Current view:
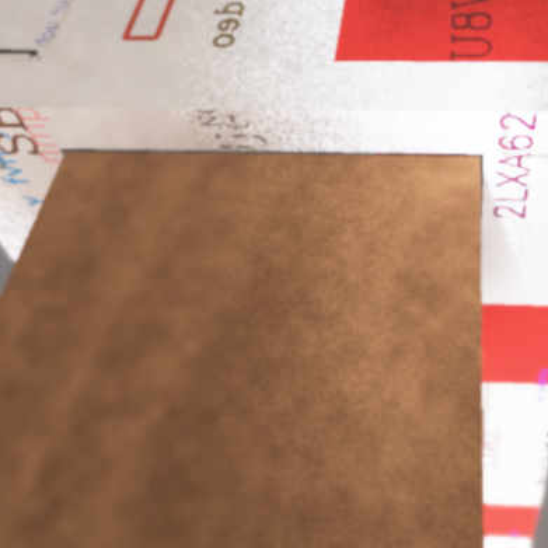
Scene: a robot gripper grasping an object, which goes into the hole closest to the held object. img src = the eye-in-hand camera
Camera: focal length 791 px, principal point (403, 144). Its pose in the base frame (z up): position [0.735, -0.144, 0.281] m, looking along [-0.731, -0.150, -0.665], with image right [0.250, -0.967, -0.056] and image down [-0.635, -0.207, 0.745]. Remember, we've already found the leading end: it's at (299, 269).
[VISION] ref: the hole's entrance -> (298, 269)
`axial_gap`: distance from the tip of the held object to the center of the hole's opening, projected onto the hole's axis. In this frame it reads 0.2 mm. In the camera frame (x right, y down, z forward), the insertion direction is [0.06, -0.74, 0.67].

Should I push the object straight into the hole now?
Yes. It's lined up and straight, so guide it straight in.

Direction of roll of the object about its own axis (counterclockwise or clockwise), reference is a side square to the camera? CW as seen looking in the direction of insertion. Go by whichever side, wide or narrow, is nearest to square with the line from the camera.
Counterclockwise

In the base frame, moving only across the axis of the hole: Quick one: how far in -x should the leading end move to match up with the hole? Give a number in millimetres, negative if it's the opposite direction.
0

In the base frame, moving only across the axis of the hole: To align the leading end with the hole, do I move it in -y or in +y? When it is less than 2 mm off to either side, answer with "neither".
neither

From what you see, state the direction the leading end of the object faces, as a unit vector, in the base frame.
[0.00, 0.00, -1.00]

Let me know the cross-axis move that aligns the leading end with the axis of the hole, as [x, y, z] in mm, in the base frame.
[-0.2, 0.0, 0.0]

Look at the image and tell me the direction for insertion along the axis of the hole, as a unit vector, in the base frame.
[0.00, 0.00, -1.00]

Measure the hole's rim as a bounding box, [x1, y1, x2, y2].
[59, 148, 484, 358]

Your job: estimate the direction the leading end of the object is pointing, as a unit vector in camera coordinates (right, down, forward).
[0.06, -0.74, 0.67]

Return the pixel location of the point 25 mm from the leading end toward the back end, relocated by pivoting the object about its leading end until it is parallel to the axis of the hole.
(262, 486)

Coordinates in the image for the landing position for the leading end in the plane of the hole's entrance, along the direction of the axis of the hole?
(299, 268)

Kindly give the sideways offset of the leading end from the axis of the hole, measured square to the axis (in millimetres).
0 mm
